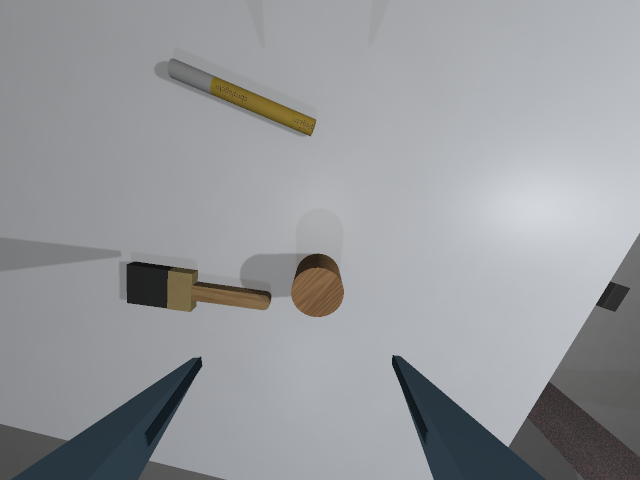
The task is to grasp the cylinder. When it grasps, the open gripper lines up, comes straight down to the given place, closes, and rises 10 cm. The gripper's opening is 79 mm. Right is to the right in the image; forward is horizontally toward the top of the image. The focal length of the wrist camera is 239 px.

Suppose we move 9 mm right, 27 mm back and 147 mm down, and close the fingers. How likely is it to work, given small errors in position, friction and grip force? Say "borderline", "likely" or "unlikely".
likely
